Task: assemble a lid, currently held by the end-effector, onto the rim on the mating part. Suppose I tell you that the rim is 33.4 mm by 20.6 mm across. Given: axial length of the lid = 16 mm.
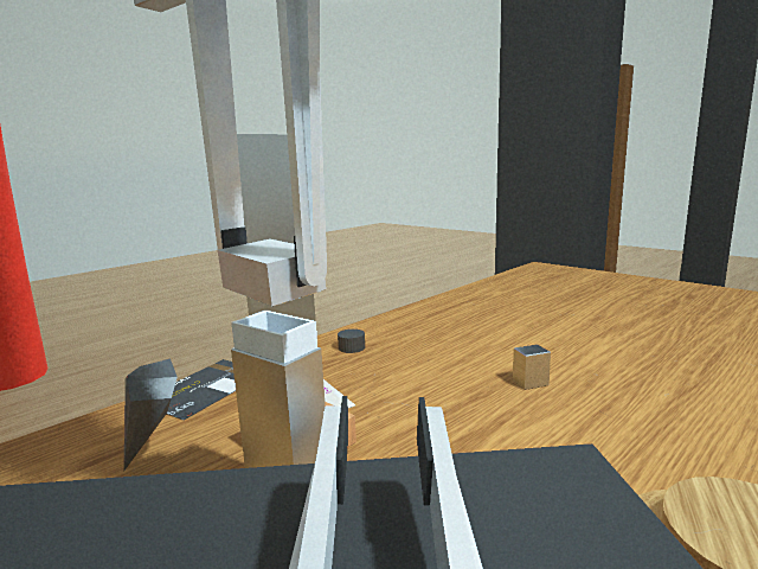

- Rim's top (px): [273, 321]
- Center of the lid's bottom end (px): [273, 288]
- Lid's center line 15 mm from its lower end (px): [268, 251]
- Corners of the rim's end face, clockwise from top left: [231, 322], [265, 310], [315, 321], [282, 335]
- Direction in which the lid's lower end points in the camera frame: [0.06, 0.96, 0.29]
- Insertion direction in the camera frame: [0.04, 0.97, 0.25]
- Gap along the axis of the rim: 22 mm
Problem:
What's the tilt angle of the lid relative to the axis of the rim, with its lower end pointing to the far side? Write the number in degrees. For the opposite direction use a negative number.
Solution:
2
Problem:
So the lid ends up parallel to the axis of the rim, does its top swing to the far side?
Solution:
Yes
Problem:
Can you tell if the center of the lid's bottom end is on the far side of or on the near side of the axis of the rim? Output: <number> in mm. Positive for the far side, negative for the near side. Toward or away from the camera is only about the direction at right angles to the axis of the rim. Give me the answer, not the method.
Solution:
-25
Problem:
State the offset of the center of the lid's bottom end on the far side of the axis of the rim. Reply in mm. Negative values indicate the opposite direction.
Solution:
-25
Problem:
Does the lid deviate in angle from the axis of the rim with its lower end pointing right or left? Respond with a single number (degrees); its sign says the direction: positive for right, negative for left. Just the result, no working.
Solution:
1
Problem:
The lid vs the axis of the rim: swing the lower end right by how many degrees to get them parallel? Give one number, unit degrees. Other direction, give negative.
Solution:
-1
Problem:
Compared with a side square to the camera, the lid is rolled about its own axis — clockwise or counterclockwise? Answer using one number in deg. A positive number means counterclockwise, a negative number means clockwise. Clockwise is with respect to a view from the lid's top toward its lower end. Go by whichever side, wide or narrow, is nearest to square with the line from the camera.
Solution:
30
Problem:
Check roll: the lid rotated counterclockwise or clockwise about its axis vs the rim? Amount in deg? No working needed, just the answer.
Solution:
Clockwise, 10 degrees
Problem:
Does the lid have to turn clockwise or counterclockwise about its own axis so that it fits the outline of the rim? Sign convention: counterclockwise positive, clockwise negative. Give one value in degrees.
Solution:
10
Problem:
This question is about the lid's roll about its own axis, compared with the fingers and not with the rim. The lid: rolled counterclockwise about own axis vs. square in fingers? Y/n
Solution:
No
